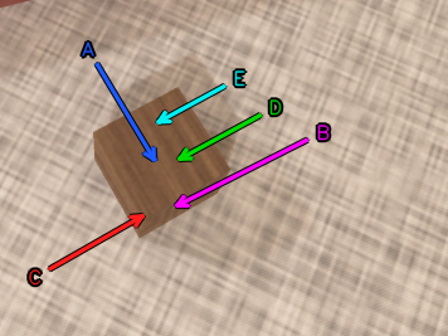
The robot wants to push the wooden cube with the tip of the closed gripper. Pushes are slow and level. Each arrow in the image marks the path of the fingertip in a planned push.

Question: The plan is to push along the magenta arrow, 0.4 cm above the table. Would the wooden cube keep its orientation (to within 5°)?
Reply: No
